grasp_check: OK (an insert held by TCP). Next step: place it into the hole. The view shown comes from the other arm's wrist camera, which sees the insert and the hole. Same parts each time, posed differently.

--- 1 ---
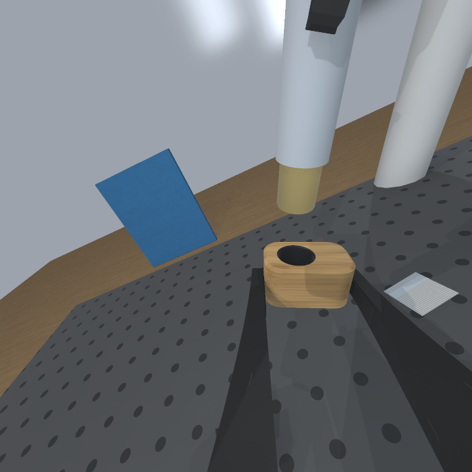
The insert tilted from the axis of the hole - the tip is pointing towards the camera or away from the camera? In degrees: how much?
Away, 9 deg

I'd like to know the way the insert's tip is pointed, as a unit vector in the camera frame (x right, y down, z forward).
[0.04, 0.79, 0.61]

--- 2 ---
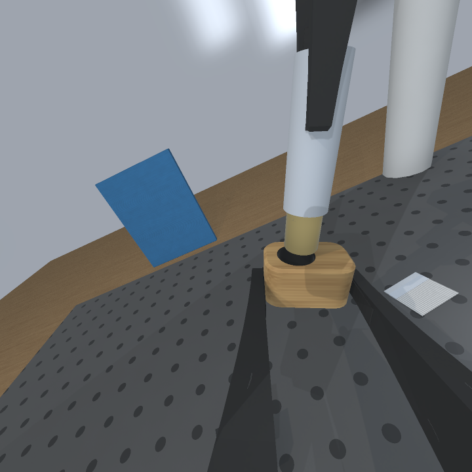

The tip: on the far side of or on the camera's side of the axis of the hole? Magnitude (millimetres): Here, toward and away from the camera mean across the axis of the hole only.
Far side, 4.8 mm

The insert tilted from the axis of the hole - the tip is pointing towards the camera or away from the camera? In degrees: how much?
0 deg

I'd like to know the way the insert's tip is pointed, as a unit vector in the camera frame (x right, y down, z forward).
[0.03, 0.88, 0.47]

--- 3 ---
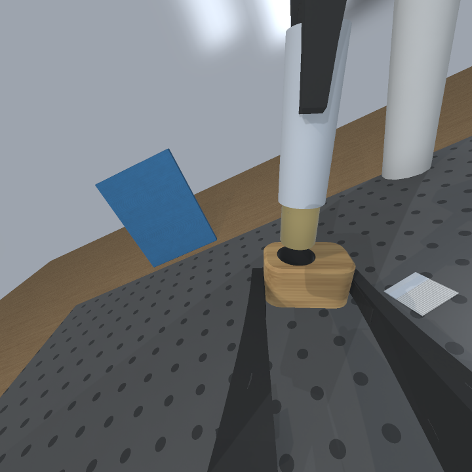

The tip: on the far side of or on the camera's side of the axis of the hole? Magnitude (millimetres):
Far side, 0.4 mm

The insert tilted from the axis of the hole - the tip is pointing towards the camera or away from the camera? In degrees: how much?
0 deg

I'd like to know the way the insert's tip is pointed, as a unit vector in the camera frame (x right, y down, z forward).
[0.04, 0.88, 0.48]

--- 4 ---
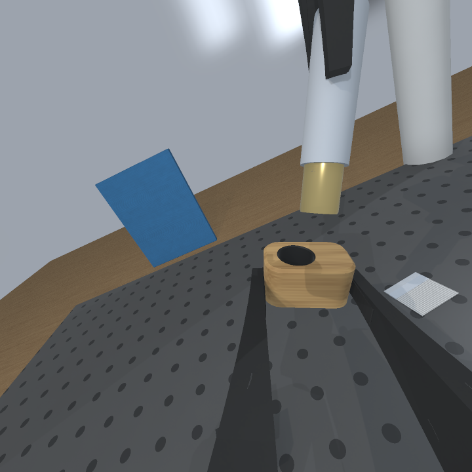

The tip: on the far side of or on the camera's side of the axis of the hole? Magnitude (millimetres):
Far side, 3.0 mm

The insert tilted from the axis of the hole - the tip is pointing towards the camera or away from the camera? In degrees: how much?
Towards, 20 deg

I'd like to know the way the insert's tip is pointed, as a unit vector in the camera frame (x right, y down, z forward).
[-0.05, 0.99, 0.16]

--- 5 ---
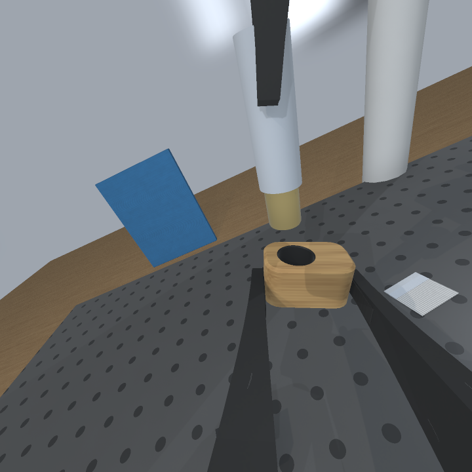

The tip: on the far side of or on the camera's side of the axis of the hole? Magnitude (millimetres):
Far side, 12.5 mm

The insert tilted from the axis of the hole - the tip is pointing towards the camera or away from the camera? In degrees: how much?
Away, 6 deg

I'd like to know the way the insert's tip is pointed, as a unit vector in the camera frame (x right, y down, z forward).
[0.22, 0.83, 0.51]

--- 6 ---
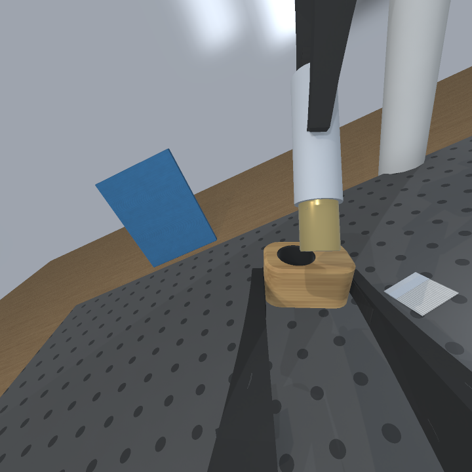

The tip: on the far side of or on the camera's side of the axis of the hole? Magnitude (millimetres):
Camera's side, 9.9 mm

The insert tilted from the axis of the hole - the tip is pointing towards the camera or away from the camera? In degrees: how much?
Towards, 32 deg

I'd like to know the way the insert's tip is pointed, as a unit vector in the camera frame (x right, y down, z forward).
[0.01, 1.00, -0.09]
